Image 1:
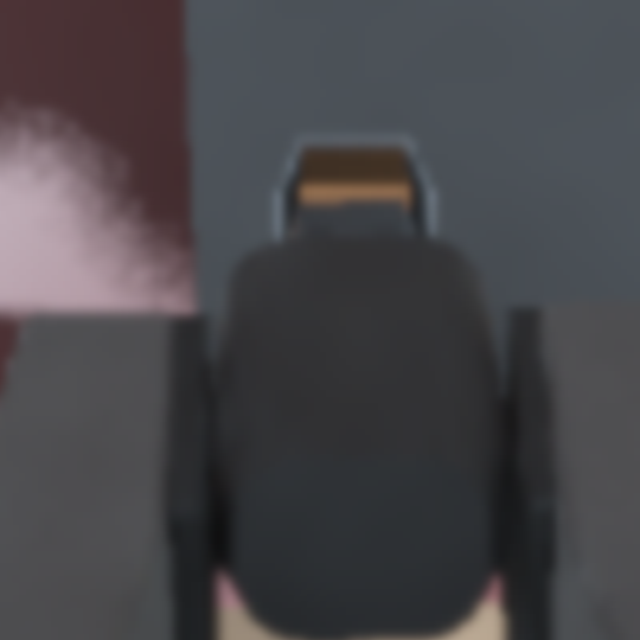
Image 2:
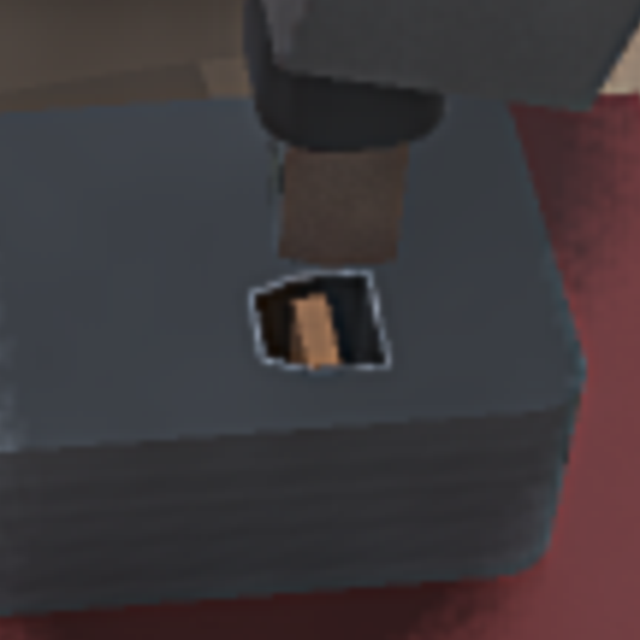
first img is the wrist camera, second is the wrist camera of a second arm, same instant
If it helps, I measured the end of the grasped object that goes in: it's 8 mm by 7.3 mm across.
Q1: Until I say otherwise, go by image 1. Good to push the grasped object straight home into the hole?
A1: Yes. It's lined up and straight, so slide it straight in.
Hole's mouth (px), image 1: [354, 207]
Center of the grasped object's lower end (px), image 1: [352, 260]
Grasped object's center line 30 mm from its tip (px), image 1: [359, 470]
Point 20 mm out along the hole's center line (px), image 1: [359, 326]
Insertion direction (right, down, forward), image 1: [0.01, -0.40, 0.92]
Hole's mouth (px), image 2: [317, 322]
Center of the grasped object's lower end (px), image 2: [328, 225]
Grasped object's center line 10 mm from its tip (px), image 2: [339, 105]
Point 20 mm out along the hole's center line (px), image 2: [338, 90]
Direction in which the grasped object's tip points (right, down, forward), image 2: [0.01, 0.60, 0.80]
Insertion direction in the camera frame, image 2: [0.01, 0.60, 0.80]
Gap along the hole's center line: 9.0 mm
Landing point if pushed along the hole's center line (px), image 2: [320, 324]
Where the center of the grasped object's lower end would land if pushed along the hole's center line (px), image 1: [350, 210]
